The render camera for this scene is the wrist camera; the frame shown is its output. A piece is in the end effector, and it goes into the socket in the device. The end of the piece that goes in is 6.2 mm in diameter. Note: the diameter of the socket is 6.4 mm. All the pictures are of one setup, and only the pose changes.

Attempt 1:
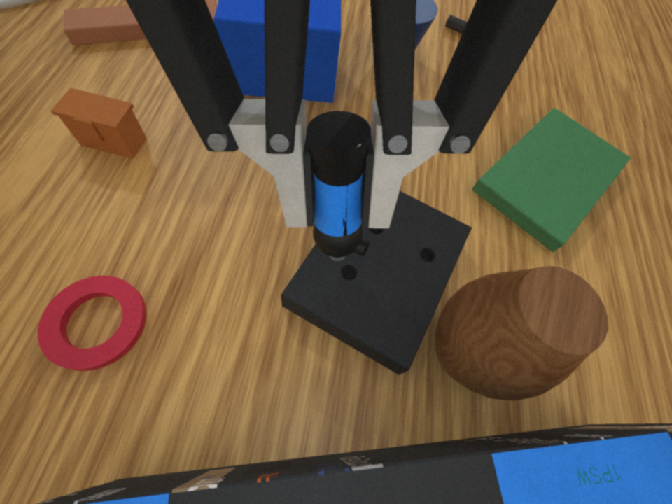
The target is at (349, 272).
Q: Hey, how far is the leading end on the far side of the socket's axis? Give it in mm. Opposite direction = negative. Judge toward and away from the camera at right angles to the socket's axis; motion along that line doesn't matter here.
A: 2.0

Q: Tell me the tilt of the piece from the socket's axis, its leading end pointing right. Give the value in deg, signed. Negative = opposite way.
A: 8

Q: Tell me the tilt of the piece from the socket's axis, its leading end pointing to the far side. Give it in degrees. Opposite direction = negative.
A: -7

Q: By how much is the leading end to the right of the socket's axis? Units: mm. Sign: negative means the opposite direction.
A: -6.2
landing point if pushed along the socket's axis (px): (335, 263)
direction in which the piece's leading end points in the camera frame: [0.00, 0.58, 0.82]

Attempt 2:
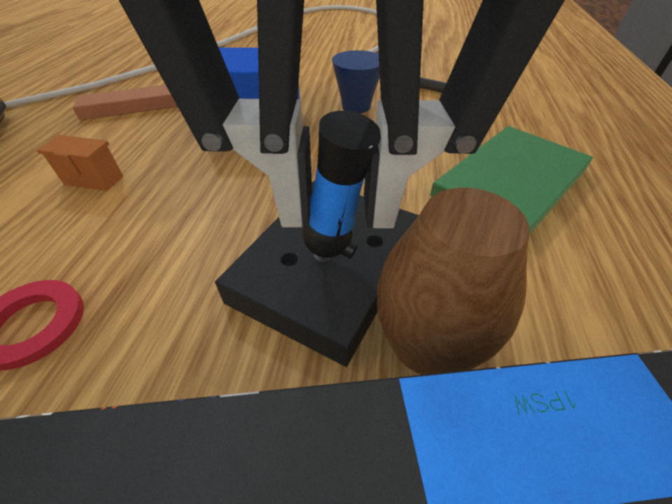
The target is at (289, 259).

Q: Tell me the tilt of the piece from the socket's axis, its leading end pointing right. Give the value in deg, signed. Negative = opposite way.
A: -8

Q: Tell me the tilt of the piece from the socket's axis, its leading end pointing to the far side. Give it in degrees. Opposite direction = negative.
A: 7

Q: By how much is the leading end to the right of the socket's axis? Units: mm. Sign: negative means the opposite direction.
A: 12.3
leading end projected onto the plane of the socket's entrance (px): (322, 258)
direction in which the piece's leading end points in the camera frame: [-0.16, 0.59, 0.79]

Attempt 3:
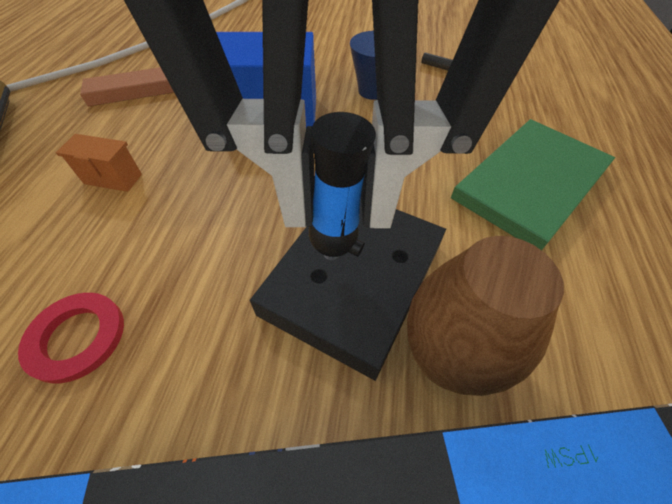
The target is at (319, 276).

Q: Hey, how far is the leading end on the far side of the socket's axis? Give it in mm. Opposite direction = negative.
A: 3.7

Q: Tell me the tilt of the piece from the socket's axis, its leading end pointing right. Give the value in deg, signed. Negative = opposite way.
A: -4

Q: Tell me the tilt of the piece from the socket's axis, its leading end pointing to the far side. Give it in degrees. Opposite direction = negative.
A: 1

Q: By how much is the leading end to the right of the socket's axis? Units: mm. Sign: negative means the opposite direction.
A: 5.0
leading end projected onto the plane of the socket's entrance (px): (331, 267)
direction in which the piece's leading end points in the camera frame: [-0.07, 0.56, 0.83]

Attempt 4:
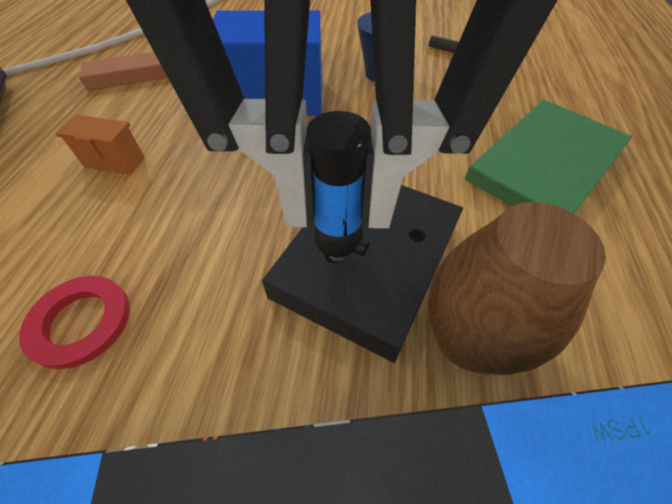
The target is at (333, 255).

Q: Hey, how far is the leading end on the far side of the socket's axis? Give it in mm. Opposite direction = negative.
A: 0.2

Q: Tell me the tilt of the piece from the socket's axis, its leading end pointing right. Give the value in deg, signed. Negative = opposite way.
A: 0

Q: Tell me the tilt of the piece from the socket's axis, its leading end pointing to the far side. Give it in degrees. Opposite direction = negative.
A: 0

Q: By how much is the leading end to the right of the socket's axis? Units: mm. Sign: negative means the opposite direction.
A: 1.5
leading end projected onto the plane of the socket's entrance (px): (337, 255)
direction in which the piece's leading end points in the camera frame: [0.00, 0.58, 0.82]

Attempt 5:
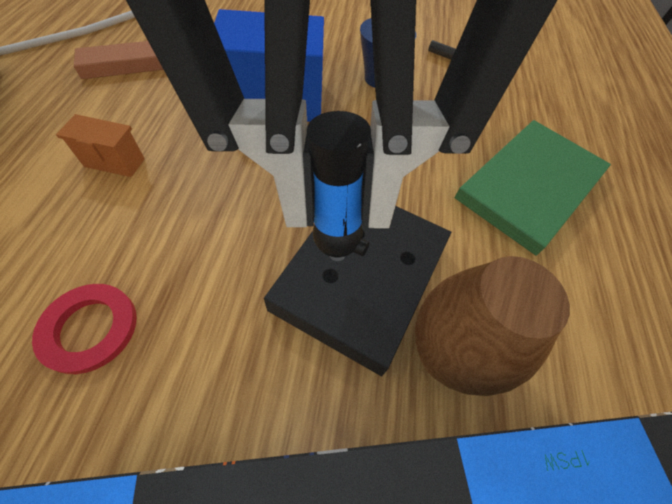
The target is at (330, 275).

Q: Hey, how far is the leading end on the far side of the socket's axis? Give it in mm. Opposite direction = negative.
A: 2.2

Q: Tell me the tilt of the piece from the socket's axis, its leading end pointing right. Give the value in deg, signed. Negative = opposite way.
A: 4

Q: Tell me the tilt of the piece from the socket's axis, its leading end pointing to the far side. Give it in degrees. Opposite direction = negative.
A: -4

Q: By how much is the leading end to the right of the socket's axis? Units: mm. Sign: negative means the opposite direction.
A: 1.6
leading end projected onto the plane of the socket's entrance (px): (335, 271)
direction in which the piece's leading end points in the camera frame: [0.00, 0.58, 0.82]
